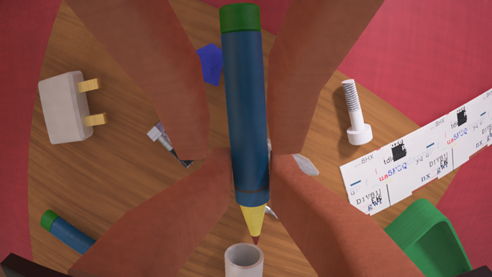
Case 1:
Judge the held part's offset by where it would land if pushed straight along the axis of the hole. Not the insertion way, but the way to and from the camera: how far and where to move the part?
4 mm closer to the camera

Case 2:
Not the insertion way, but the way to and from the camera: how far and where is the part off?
4 mm too far from the camera

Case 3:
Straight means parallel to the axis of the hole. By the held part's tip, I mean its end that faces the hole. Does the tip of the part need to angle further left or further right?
Further left

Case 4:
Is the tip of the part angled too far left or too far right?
Too far right

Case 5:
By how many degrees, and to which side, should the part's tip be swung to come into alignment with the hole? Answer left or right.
5 degrees, left

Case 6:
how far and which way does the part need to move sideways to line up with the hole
7 mm left
